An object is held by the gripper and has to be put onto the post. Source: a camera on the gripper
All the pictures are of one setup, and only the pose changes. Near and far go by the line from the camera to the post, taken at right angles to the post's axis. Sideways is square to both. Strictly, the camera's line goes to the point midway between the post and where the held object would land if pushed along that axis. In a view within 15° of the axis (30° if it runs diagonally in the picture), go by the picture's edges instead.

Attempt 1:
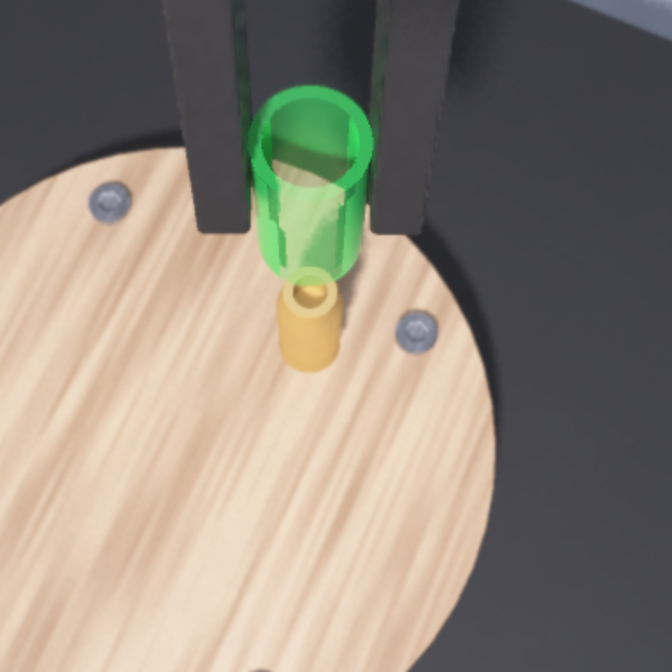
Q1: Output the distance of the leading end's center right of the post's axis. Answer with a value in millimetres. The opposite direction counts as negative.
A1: 0.0
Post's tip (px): (309, 292)
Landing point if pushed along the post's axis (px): (309, 292)

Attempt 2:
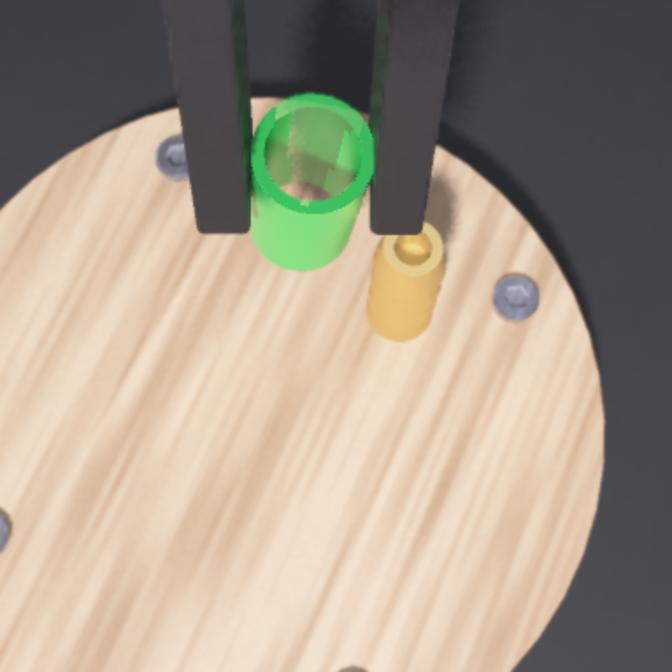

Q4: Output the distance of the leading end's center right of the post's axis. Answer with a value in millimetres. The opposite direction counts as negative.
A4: -13.1
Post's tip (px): (413, 247)
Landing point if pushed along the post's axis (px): (301, 228)

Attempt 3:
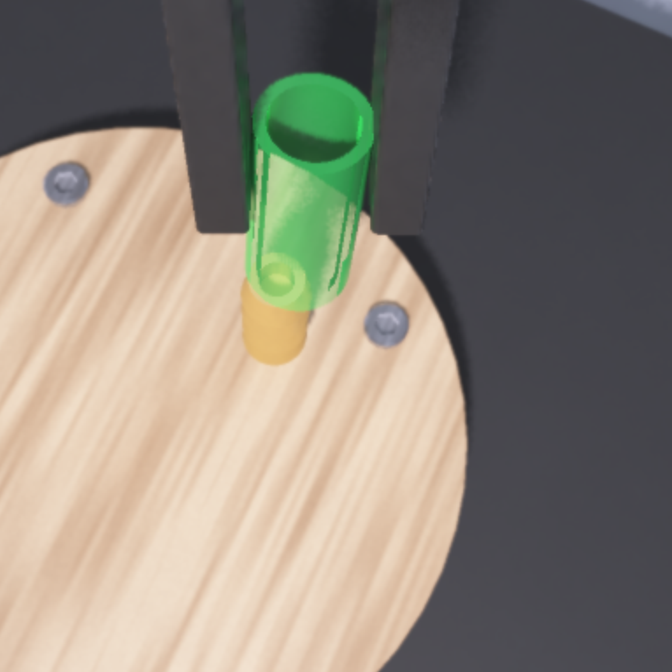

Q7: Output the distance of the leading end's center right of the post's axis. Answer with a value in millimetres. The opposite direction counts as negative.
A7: 2.3
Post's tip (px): (276, 279)
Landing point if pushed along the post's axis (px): (294, 298)

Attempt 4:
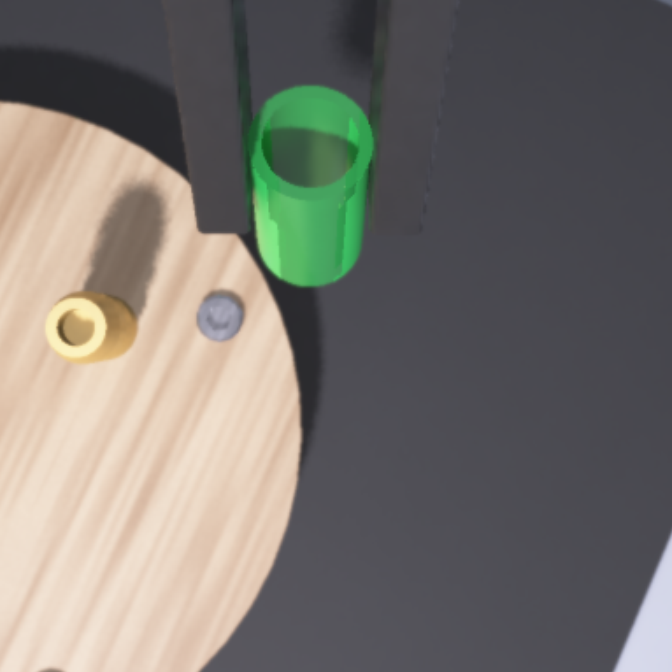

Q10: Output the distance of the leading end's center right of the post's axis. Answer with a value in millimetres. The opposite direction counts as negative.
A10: 27.2
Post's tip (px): (75, 327)
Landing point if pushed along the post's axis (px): (309, 241)

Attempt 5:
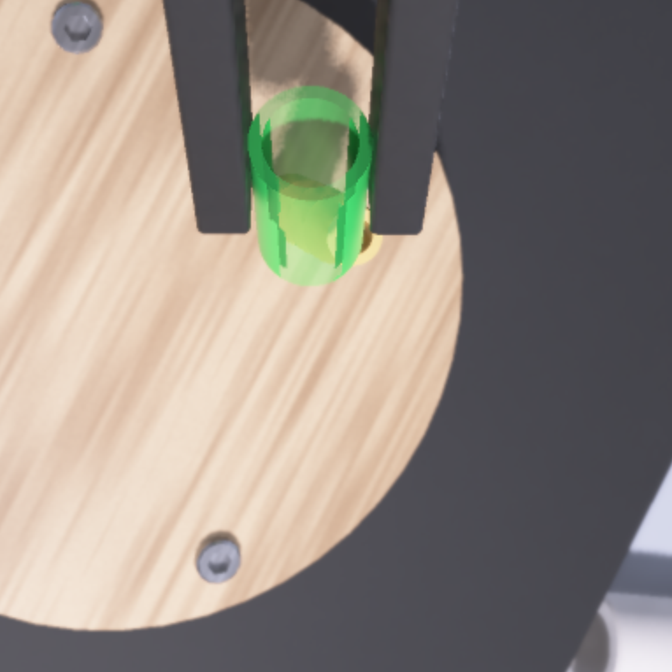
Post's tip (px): (355, 236)
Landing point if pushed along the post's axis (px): (301, 232)
